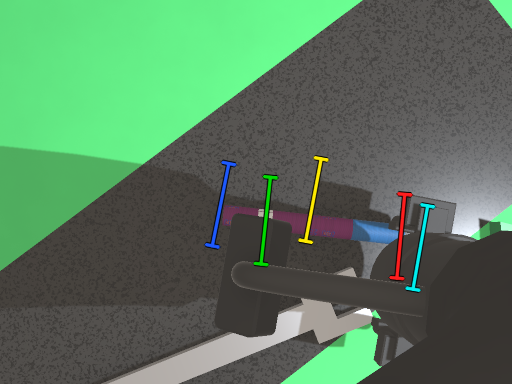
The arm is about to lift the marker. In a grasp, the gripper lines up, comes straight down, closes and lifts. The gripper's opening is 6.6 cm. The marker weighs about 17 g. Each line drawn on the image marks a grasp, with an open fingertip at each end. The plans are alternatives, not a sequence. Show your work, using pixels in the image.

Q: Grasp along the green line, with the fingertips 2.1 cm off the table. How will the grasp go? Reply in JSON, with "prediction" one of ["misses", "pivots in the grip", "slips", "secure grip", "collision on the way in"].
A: Open fingertips: [260, 264] and [270, 177]
Way in: clear.
Between the pads: nothing. They close 0.5 cm short of it.
Answer: {"prediction": "misses"}

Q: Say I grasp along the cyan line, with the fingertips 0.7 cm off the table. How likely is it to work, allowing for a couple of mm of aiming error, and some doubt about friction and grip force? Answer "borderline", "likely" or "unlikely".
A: Open fingertips: [412, 289] and [427, 205]
Way in: clear.
Between the pads: nothing. They close 0.5 cm to the side of it.
Answer: unlikely
